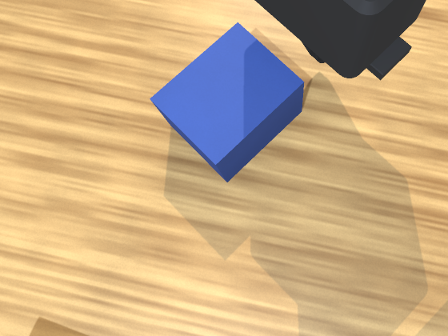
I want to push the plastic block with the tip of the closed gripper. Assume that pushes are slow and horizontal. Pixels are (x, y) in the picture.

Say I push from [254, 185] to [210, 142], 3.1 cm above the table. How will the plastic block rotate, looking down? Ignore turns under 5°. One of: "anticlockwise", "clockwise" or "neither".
clockwise
